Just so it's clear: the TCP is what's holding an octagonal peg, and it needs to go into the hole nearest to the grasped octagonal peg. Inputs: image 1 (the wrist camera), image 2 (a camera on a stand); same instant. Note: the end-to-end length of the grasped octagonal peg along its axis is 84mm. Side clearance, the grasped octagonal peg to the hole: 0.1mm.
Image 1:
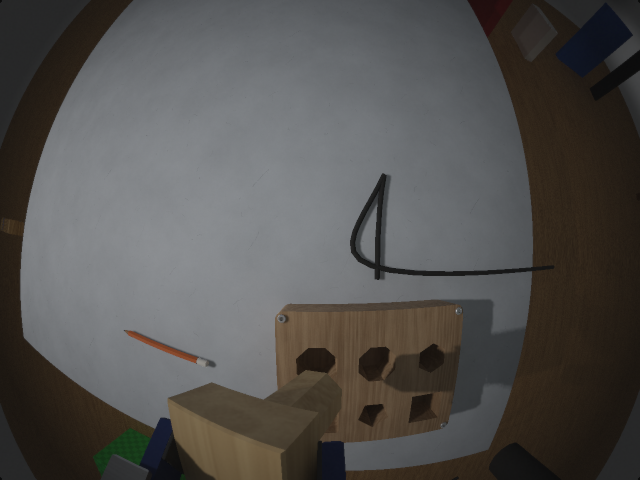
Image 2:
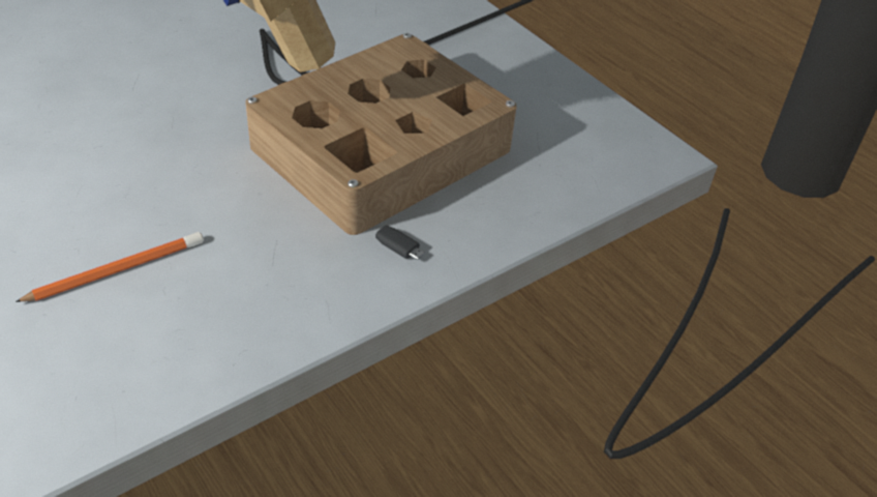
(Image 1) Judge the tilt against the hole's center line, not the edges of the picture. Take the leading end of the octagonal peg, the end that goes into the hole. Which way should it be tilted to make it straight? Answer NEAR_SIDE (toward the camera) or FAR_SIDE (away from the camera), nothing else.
NEAR_SIDE
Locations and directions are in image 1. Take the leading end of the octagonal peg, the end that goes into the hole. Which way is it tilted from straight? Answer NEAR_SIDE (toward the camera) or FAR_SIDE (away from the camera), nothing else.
FAR_SIDE
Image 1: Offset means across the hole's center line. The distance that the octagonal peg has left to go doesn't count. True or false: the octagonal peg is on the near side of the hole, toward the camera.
True
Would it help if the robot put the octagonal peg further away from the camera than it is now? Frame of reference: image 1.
Yes
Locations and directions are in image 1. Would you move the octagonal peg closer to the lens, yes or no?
No
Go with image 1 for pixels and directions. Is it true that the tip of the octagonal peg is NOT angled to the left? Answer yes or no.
yes
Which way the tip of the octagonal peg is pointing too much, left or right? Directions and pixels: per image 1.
It points too much to the right.
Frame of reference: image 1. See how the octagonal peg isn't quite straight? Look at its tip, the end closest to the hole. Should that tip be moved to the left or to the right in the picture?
Left
